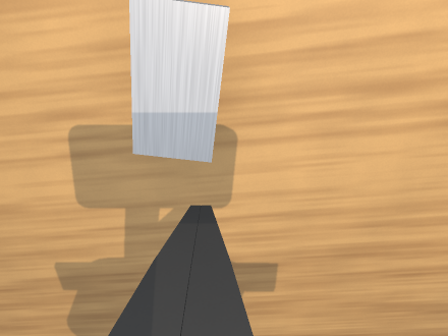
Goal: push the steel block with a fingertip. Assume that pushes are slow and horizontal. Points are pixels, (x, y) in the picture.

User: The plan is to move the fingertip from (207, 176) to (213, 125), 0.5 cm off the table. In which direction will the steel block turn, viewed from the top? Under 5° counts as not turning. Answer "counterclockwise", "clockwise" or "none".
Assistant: counterclockwise
